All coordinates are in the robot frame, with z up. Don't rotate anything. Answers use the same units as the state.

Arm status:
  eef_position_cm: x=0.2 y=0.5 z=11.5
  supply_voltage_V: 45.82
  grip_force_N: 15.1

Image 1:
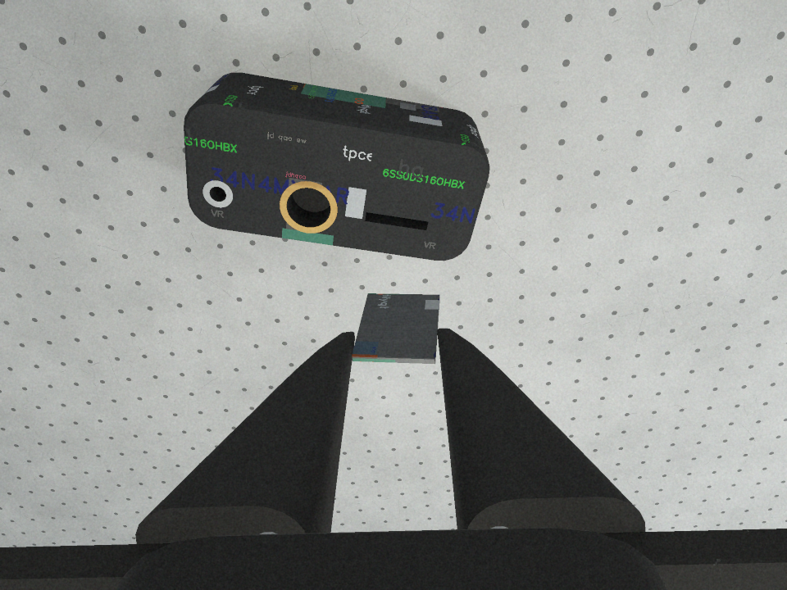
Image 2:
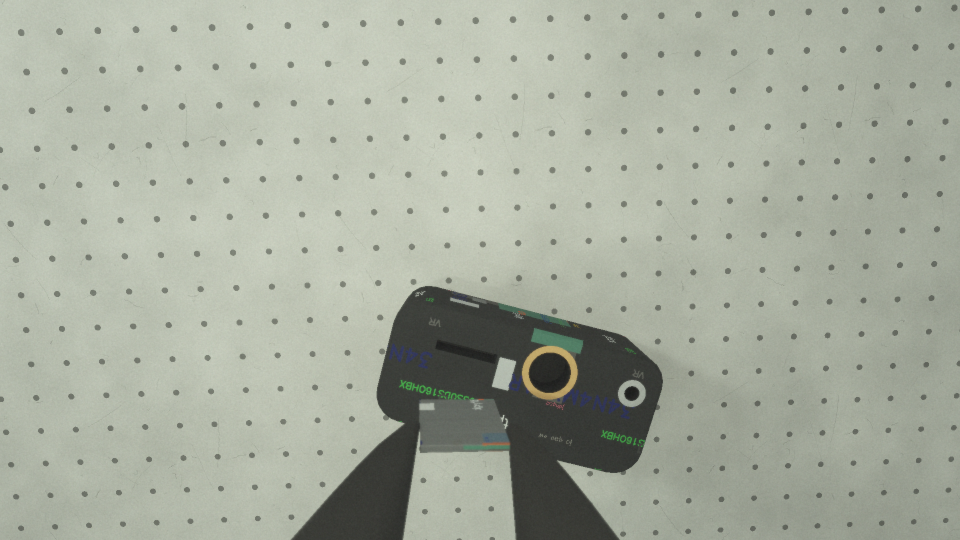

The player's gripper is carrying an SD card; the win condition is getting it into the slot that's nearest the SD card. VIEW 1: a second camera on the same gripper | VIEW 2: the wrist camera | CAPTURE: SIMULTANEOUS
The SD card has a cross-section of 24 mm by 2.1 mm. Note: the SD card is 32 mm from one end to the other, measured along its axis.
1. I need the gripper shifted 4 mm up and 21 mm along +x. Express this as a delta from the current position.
x=2.1 y=0.0 z=0.4
